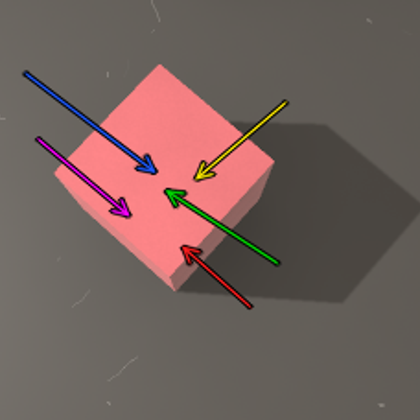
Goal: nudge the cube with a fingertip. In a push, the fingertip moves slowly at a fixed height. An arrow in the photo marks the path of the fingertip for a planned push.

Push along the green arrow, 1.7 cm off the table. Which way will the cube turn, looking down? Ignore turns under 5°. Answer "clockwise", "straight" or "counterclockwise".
straight
